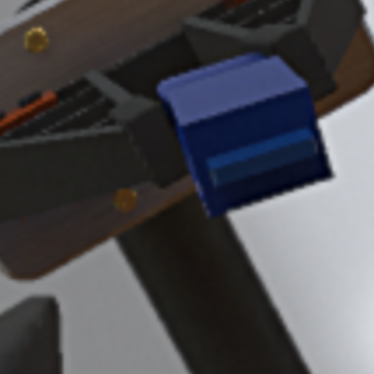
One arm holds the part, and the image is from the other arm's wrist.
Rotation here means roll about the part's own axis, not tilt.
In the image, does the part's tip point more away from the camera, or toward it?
toward

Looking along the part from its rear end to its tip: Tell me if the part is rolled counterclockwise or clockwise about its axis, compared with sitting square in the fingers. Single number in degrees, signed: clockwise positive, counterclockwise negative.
-11

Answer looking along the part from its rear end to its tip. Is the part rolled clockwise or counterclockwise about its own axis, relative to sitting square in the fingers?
counterclockwise
